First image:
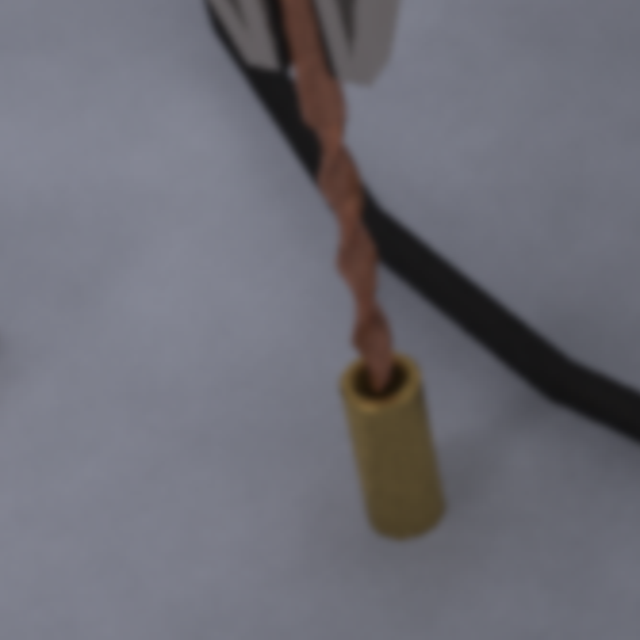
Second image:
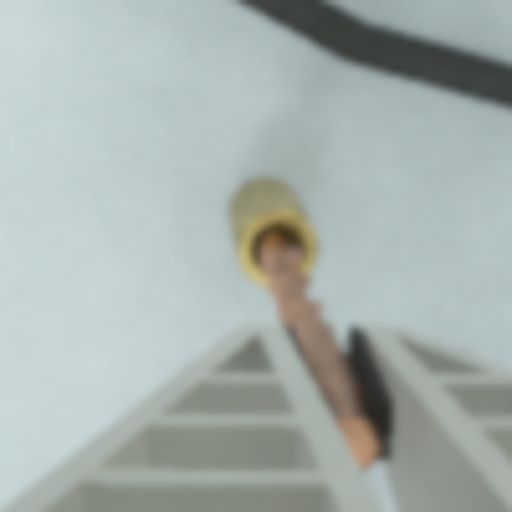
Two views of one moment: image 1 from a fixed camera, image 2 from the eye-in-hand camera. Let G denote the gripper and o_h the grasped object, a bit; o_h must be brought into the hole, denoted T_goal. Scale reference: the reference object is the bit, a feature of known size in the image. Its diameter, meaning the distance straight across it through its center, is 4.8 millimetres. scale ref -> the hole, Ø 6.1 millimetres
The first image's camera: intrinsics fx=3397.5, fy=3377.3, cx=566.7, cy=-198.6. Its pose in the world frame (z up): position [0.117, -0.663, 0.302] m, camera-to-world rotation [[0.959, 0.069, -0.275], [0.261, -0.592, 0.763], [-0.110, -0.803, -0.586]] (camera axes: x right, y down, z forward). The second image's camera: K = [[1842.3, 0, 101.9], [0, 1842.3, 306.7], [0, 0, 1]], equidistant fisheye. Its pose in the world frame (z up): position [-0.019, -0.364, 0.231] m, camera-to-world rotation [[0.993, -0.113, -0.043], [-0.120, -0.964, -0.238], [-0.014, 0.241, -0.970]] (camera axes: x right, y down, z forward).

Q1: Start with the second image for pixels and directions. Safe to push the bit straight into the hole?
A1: Yes. It's lined up and straight, so push it straight in.
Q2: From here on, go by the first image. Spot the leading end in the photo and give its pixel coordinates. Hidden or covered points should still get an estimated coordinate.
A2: (379, 376)
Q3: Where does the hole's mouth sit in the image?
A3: (379, 377)
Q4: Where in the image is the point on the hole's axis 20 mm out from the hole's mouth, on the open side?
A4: (353, 252)
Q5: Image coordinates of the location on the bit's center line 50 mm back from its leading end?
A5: (312, 48)
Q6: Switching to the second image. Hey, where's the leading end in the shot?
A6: (278, 250)
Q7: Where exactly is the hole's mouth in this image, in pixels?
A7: (278, 250)
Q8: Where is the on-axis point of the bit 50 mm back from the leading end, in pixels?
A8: (322, 368)
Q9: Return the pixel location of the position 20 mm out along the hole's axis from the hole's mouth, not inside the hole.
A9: (293, 290)
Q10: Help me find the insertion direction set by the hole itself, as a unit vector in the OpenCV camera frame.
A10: [0.01, -0.24, 0.97]
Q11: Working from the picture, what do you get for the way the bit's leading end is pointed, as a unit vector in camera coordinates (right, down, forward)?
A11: [0.01, -0.24, 0.97]
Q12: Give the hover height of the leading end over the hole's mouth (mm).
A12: 0 mm
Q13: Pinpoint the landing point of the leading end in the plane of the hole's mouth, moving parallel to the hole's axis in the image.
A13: (278, 250)
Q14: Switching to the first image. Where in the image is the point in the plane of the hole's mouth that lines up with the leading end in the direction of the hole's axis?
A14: (379, 377)
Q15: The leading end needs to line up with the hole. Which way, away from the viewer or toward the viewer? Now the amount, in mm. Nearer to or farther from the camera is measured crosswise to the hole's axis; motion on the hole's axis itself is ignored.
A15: 0 mm
